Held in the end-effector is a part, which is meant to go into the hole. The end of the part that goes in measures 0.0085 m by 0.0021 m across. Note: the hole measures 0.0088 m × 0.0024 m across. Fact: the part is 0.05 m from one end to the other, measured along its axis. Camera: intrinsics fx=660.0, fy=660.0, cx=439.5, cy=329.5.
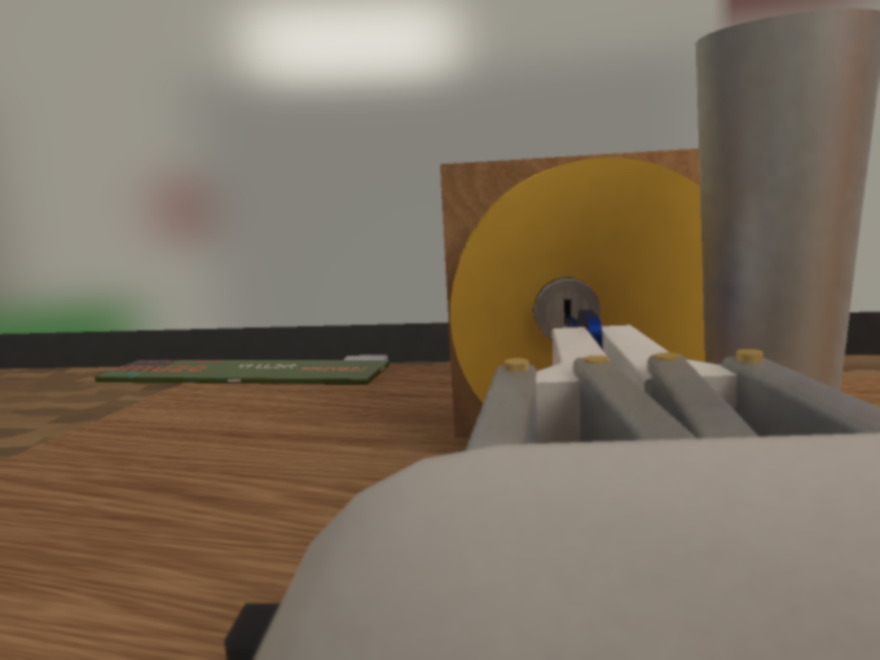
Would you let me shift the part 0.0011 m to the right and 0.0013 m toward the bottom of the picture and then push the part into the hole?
No. That move goes the wrong way. Move the part 0.0011 m to the right and 0.0013 m toward the top of the picture. Then push it straight in.
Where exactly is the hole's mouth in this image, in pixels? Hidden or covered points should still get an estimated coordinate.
(567, 311)
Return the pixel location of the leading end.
(569, 323)
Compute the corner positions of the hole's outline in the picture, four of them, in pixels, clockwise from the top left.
(563, 299), (571, 298), (571, 324), (564, 324)
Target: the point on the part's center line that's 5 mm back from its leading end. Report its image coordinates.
(571, 326)
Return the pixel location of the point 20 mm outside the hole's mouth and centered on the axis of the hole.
(576, 323)
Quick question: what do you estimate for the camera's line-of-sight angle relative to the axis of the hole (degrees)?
13
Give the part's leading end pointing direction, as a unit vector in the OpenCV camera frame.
[0.06, -0.20, 0.98]
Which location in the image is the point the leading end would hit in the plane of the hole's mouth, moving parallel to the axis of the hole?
(564, 315)
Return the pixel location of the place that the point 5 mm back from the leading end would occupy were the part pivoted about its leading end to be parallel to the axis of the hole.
(571, 326)
